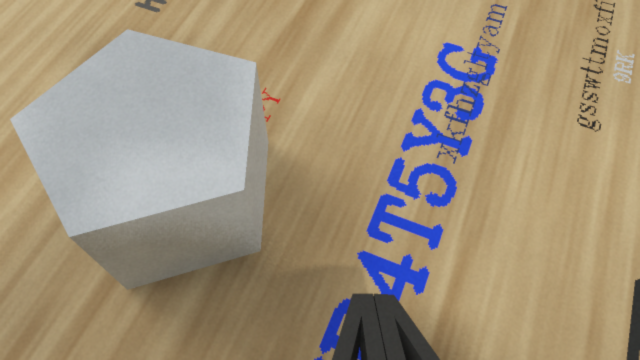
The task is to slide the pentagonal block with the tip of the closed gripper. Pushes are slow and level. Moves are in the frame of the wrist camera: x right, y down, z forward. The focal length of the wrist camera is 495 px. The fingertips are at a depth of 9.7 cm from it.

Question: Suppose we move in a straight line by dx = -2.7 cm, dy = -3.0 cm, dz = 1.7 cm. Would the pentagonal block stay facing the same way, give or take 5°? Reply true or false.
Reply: false

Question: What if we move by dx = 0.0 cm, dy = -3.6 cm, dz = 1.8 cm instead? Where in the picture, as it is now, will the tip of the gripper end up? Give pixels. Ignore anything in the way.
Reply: [364, 131]

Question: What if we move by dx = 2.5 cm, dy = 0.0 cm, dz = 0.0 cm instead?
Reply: [500, 305]
